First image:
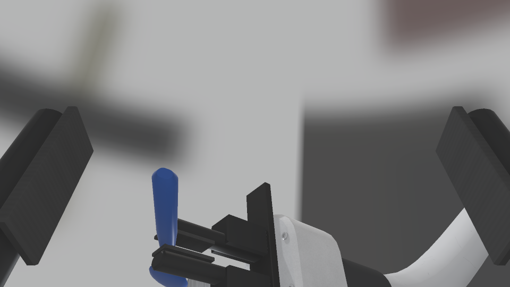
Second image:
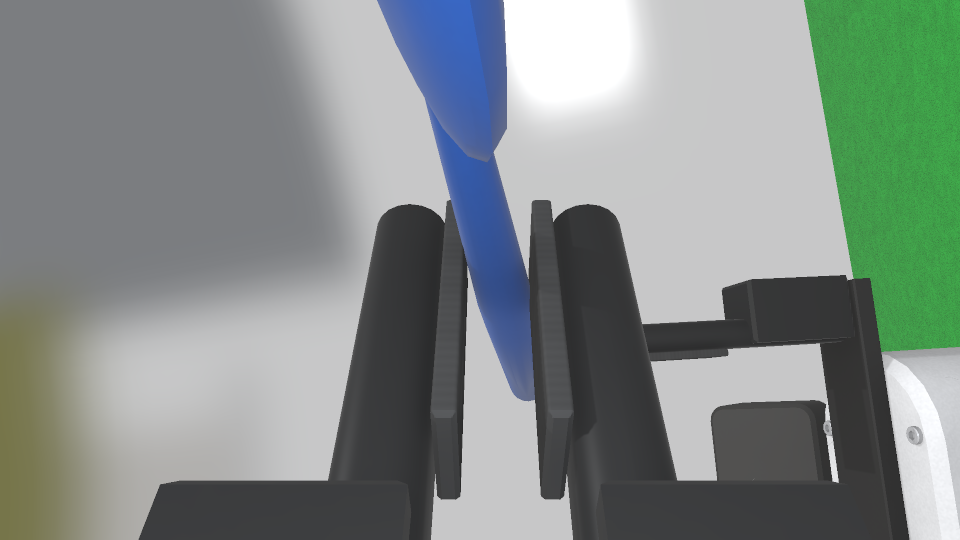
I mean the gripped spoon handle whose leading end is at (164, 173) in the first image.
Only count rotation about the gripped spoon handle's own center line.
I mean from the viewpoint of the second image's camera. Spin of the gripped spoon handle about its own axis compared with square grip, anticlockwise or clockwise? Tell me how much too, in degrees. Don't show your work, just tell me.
19 deg anticlockwise
